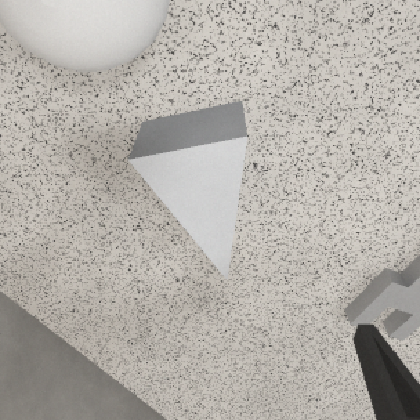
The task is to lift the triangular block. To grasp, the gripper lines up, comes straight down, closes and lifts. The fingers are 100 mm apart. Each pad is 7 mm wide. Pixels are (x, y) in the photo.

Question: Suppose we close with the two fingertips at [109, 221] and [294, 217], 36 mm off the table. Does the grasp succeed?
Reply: Yes
